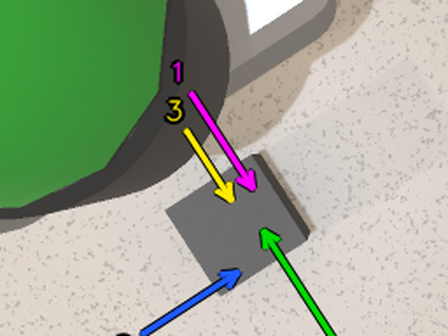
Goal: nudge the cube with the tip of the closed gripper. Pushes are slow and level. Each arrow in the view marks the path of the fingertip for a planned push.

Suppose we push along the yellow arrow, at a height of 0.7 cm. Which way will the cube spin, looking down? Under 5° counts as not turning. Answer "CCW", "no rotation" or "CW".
no rotation
